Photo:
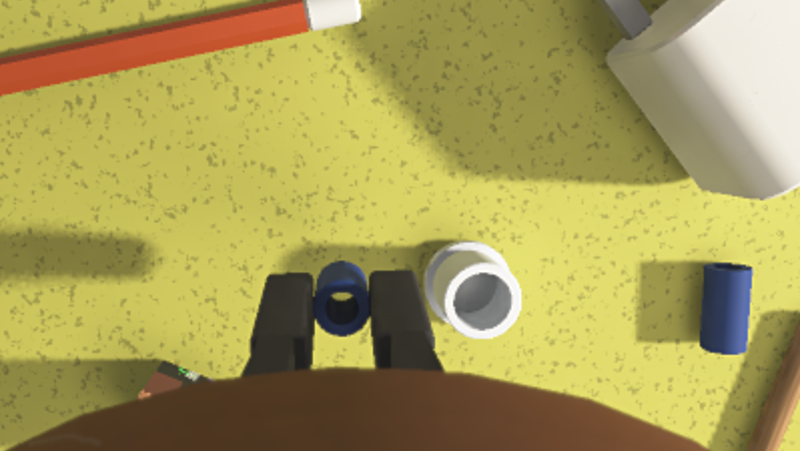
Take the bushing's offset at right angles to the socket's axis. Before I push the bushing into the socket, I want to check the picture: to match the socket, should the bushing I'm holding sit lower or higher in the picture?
lower
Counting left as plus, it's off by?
34.8 mm
